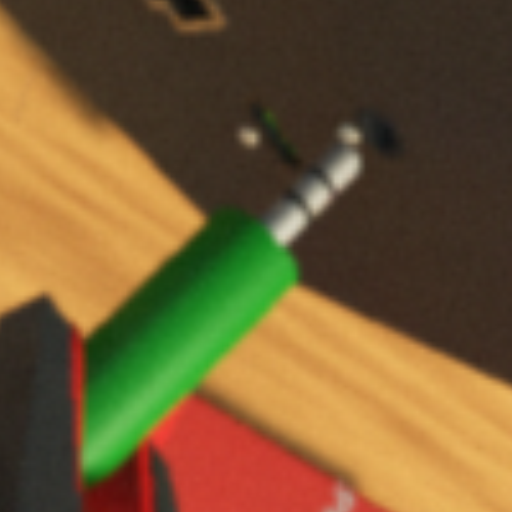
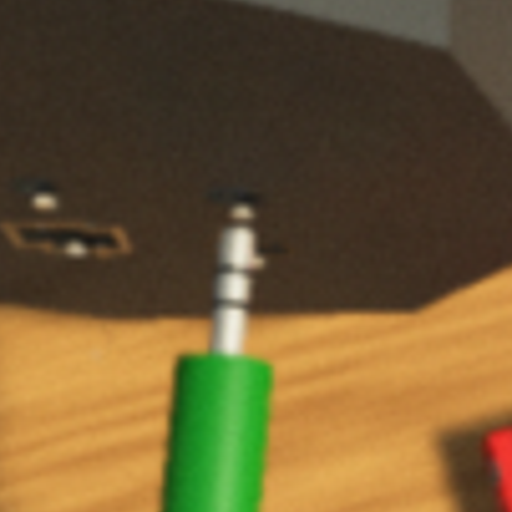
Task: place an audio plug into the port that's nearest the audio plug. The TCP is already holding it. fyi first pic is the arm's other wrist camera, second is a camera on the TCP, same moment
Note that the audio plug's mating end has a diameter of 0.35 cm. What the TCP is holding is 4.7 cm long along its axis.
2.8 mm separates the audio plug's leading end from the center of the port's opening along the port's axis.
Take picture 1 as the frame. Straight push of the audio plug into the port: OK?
No. Shift the audio plug 0.9 mm to the right and 2.2 mm toward the viewer. Then slide it straight in.
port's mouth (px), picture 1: (380, 133)
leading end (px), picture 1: (348, 153)
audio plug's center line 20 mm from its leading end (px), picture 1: (212, 290)
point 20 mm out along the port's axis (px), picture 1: (245, 271)
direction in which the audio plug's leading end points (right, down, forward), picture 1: [0.70, -0.61, 0.37]
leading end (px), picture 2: (237, 230)
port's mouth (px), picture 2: (236, 197)
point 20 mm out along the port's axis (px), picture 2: (217, 389)
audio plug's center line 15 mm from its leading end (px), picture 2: (223, 372)
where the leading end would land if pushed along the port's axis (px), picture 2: (240, 204)
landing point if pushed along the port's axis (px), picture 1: (366, 135)
